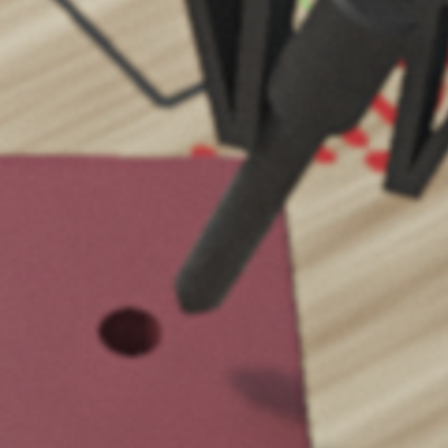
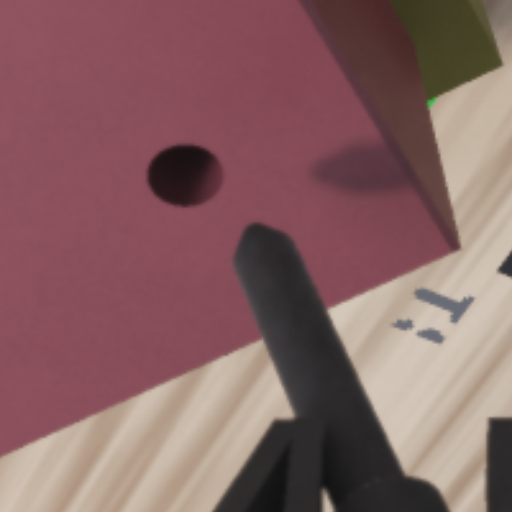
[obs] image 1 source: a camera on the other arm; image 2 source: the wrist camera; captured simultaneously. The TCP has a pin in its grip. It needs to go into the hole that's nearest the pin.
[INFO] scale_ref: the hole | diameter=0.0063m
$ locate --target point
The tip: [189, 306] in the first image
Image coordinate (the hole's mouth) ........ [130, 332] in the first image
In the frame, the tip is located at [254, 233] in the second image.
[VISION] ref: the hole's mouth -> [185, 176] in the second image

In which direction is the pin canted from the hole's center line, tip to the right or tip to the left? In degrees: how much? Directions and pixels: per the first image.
Left, 12.9°
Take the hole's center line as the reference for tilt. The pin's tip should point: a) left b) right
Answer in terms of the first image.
b
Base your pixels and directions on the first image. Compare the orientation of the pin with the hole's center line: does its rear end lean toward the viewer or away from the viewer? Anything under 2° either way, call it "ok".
Toward
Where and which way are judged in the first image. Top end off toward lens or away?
toward
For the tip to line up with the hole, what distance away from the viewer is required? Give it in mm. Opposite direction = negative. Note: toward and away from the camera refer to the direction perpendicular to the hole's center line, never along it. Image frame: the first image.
2.2
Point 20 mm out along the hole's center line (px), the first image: [150, 187]
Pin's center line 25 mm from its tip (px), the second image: [355, 460]
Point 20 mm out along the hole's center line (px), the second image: [180, 339]
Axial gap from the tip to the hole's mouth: 7.5 mm
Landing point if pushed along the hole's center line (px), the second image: [252, 178]
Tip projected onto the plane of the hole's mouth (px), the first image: [180, 357]
